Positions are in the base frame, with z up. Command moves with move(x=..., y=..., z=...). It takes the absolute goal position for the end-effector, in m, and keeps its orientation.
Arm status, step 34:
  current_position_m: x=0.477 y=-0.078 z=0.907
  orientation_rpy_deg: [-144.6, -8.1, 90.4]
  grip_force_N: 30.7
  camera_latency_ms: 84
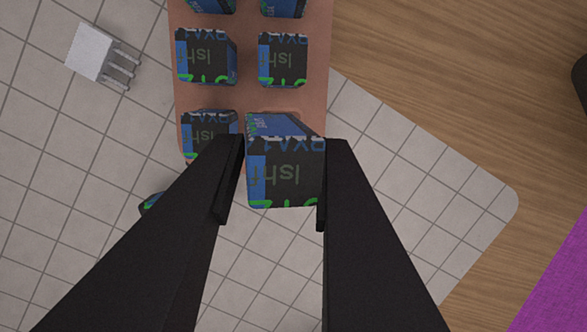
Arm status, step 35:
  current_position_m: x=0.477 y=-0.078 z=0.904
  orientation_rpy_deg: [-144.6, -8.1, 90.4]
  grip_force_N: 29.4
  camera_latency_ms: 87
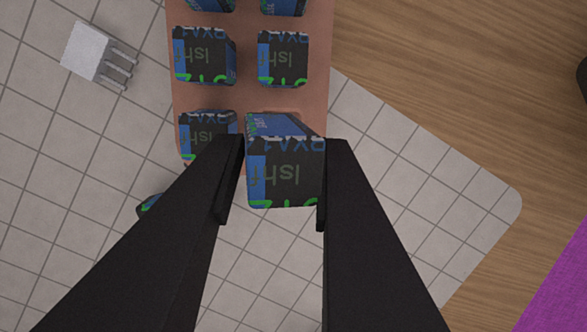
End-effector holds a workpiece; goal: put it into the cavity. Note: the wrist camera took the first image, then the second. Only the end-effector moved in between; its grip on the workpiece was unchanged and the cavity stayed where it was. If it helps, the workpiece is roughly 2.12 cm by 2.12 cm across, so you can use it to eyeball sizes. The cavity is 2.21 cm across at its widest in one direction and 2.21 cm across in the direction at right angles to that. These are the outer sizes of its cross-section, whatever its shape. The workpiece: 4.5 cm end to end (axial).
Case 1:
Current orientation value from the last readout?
[-144.6, -8.1, 90.4]
